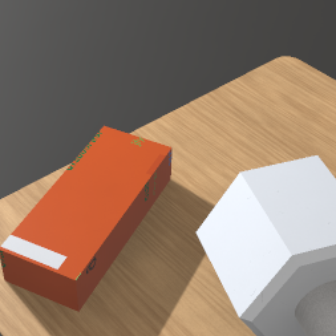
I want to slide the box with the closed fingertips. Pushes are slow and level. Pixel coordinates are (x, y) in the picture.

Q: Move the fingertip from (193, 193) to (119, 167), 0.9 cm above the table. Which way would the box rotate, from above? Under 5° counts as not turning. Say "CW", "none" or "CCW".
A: CCW
